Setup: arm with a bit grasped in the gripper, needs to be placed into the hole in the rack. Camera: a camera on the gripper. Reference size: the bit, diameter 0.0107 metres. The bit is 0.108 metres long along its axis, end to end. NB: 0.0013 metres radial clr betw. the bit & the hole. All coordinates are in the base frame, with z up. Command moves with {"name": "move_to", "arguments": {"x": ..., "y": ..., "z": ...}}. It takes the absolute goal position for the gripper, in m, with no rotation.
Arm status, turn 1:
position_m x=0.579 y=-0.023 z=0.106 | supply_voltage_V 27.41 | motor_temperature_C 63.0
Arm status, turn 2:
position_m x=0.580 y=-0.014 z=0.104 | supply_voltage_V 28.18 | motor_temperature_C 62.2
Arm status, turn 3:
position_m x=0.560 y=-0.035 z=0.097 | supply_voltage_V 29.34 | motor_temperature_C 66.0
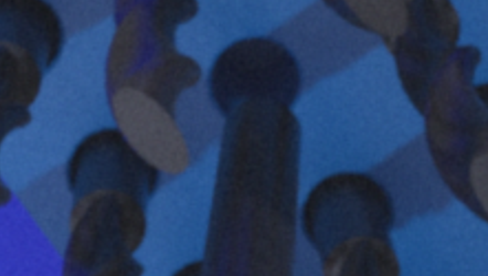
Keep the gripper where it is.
{"name": "move_to", "arguments": {"x": 0.560, "y": -0.035, "z": 0.097}}
